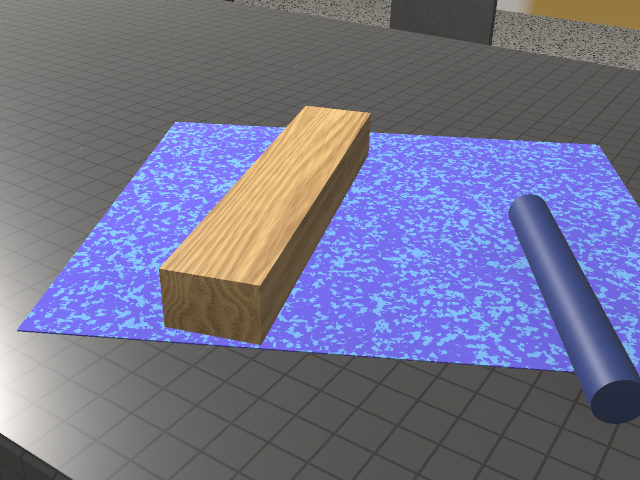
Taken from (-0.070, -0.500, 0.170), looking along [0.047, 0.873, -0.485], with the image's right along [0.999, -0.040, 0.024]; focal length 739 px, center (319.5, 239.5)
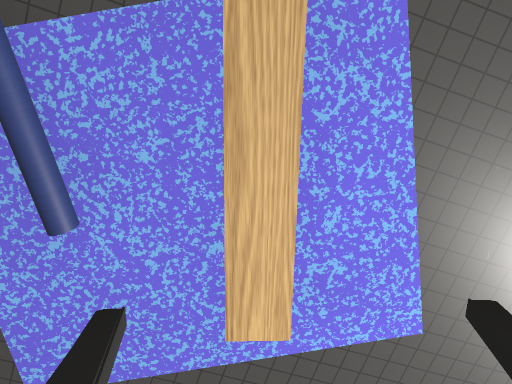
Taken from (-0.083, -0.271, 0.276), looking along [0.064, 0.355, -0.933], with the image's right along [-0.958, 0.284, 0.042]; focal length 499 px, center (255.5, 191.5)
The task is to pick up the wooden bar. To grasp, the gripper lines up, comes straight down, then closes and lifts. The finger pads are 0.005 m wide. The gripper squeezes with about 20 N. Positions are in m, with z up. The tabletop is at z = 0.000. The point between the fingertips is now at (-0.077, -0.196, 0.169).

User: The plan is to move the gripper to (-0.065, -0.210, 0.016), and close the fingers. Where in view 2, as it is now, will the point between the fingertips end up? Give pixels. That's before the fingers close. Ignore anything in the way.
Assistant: (236, 129)

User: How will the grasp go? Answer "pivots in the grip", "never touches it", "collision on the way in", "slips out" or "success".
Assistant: success

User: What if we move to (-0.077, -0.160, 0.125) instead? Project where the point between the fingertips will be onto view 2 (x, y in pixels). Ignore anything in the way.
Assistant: (309, 321)

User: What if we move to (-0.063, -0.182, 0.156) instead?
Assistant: (259, 335)

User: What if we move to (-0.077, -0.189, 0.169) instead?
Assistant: (304, 331)

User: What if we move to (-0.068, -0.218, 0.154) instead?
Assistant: (237, 222)
